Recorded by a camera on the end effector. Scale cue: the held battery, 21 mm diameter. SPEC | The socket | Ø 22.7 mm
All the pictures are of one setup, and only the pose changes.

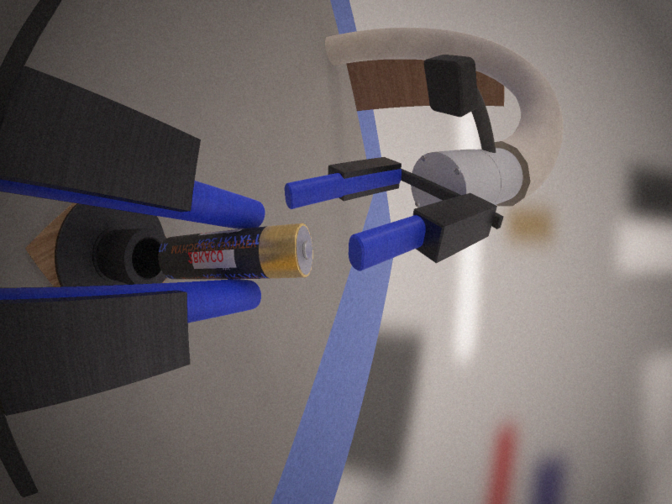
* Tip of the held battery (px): (172, 258)

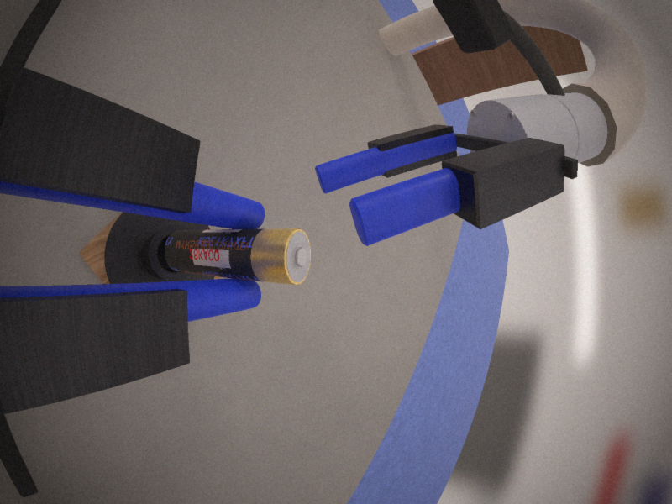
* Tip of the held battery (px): (180, 251)

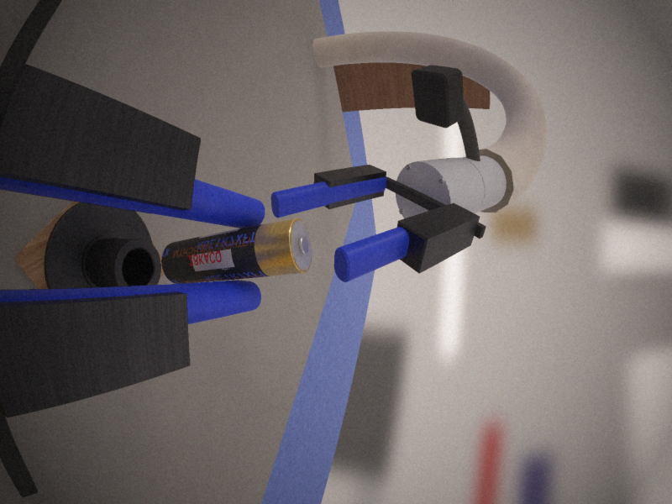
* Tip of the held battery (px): (176, 263)

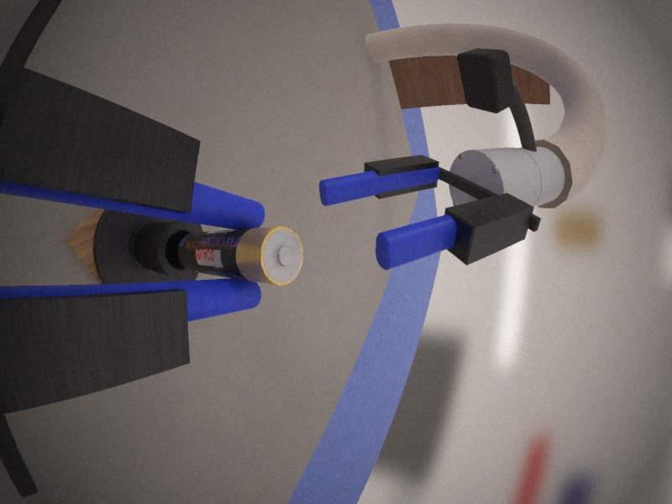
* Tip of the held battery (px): (195, 252)

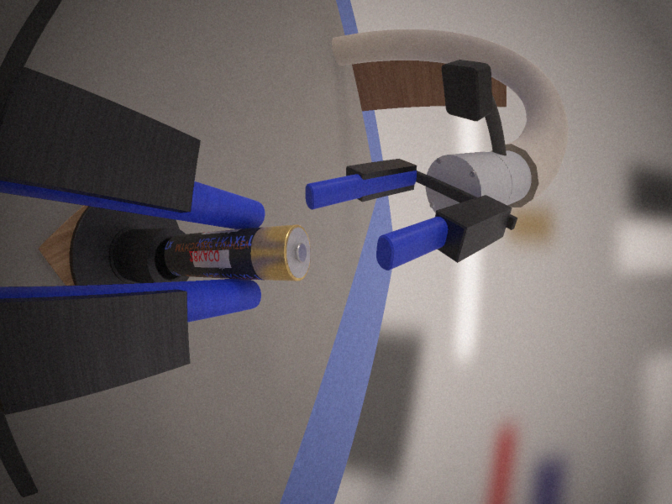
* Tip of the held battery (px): (180, 255)
